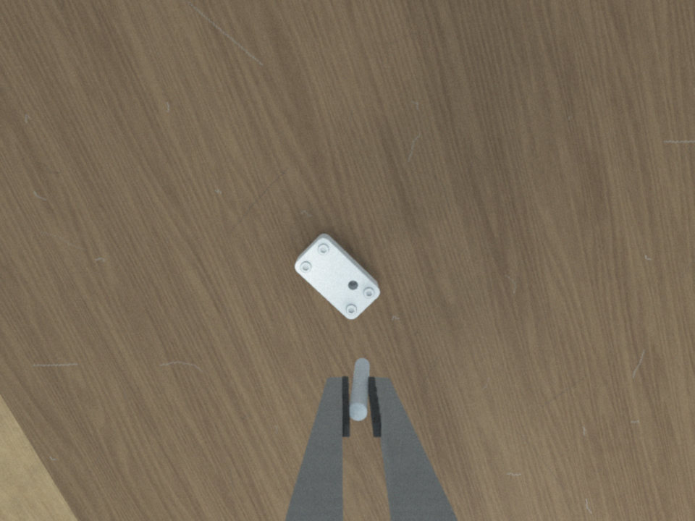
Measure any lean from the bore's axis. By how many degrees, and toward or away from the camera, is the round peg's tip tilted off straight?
6 degrees, away from the camera.
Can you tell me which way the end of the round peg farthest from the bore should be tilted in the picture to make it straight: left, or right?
Right
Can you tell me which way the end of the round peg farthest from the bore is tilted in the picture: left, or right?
Left
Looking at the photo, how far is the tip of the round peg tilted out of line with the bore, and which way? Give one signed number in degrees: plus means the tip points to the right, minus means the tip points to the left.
4°
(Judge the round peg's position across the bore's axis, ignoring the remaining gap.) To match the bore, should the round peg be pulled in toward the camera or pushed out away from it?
Pulled in
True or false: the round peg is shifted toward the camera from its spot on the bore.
False
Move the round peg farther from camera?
No
